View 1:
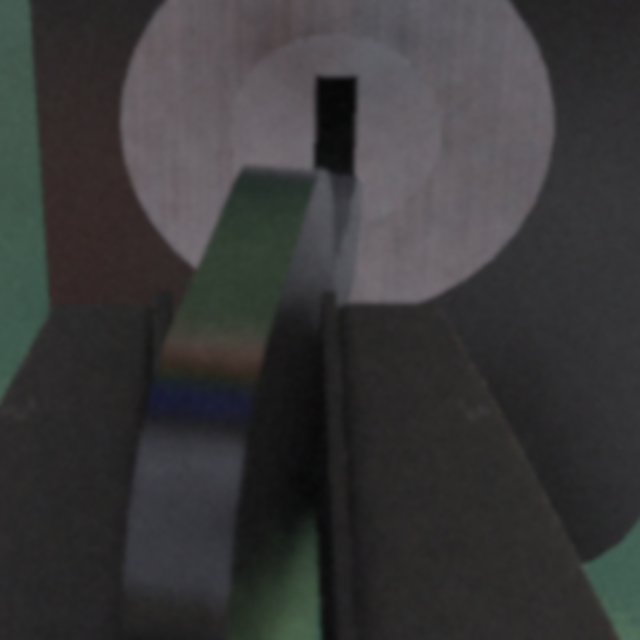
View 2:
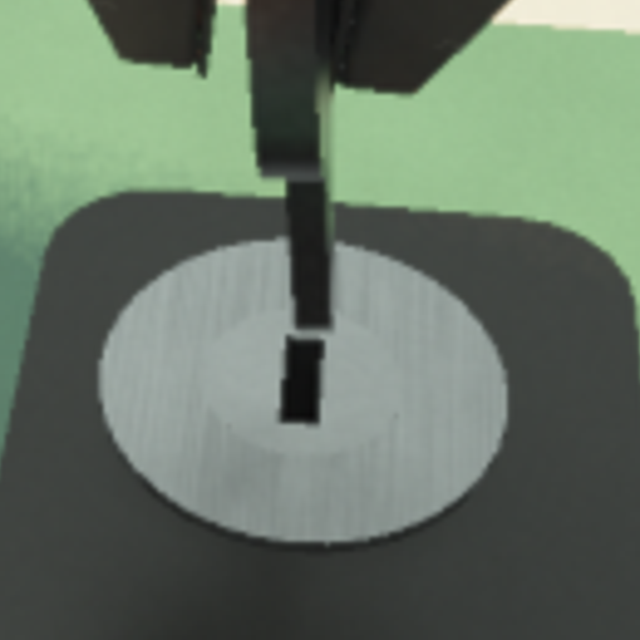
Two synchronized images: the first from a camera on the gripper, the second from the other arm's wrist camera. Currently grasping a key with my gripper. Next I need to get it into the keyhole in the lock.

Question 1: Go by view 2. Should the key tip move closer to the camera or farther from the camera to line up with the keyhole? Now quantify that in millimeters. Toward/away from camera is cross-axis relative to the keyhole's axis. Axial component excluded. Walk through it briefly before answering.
View 2: tip at (317,319), keyhole at (302,380)
View 1: tip at (342,199), keyhole at (335,132)
Let g be the gap along the axis, d the offset away from view 2's camera, and s the offset to the right in view 2
s ≈ 0.5 mm
In view 2 it looks 4.1 mm out along the axis: 0.67 g + 0.74 d = 4.1
In view 1 it looks 4.0 mm out along the axis: 0.43 g - 0.9 d + 0.03 s = 4.0
Solving: g = 7.2 mm, d = -1.0 mm
Final answer: 1.0 mm farther
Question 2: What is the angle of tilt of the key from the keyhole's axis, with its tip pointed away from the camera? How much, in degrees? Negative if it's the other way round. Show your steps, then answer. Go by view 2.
If it were straight, the key would be seen about 44° from end-on
It's seen about 46° from end-on
Its back end leans 46 - 44 = 2° farther from the camera, so its tip points closer to the camera
Final answer: -2
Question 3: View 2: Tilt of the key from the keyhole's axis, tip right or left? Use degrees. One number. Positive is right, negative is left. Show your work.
Tip at (317,319)
20 mm back along its center line: (305,76)
If it were straight, that would be at (344,83)
The difference has a component of 39.1 px left
At about 17.18 px/mm, that's 39.1 / 17.18 = 2.3 mm
Its back end leans asin(2.3 / 20) = 7° that way, so its tip points right
Final answer: 7
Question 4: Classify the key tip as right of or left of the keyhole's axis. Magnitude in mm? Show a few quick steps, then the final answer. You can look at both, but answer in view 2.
Tip at (317,319), keyhole at (302,380)
Gap along the axis ≈ 7.3 mm
Pushed straight in, it lands at (308,391)
Its miss has a component of 8.0 px right
Scale that way ≈ 14.59 px/mm
Offset = 8.0 / 14.59 = 0.5 mm
Final answer: 0.5 mm right
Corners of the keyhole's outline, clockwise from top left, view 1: (314,74), (358,75), (354,188), (312,187)
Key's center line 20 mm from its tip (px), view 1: (294,373)
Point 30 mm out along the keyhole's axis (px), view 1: (329,400)
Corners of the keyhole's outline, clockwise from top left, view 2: (285,335), (325,339), (319,426), (278,422)
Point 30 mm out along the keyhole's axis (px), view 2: (340,35)
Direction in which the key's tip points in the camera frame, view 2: [0.13, 0.71, 0.69]
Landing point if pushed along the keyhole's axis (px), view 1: (342,147)
